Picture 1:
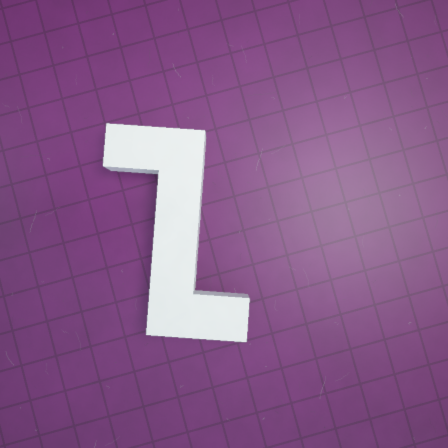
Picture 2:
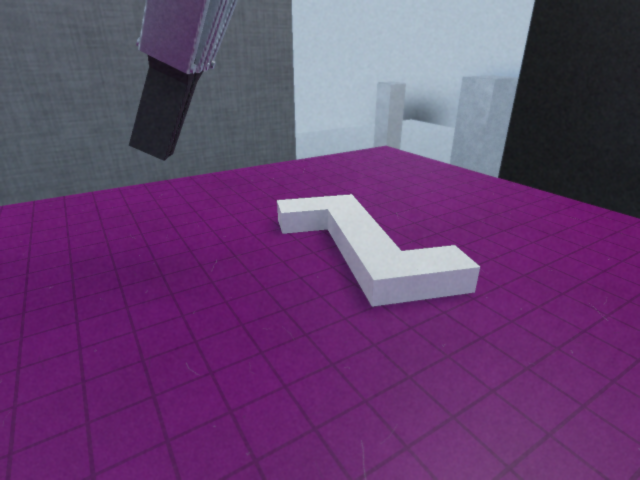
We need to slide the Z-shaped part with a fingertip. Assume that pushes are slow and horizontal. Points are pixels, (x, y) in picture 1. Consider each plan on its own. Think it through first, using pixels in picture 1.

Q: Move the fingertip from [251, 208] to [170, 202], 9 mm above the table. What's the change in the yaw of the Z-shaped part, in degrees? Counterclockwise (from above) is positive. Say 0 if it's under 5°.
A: Center of mass: [177, 231]
Looking along the push, its line passes 18 mm right of the center of mass.
Pushing on the right turns it counterclockwise.
Answer: 20

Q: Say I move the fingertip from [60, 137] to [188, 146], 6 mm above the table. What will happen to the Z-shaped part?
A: Center of mass: [177, 231]
Looking along the push, its line passes 54 mm left of the center of mass.
Pushing on the left turns it clockwise.
Answer: It slides, and turns clockwise by about 35° (seen from above).

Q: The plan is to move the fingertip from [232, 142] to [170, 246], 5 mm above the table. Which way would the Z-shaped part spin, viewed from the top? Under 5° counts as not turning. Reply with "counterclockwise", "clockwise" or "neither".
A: Center of mass: [177, 231]
Looking along the push, its line passes 1 mm left of the center of mass.
The fingertip meets that side 63° from head-on, so it slides along it, and the force ends up right of the center of mass.
That turns it counterclockwise.
Answer: counterclockwise

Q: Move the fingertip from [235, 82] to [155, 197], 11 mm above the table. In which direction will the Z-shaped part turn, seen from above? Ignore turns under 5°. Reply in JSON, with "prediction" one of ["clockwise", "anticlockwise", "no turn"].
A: Center of mass: [177, 231]
Looking along the push, its line passes 23 mm right of the center of mass.
Pushing on the right turns it counterclockwise.
Answer: {"prediction": "anticlockwise"}

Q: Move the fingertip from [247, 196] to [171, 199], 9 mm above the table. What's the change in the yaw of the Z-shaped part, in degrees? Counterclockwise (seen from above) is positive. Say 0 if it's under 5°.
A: Center of mass: [177, 231]
Looking along the push, its line passes 20 mm right of the center of mass.
Pushing on the right turns it counterclockwise.
Answer: 21
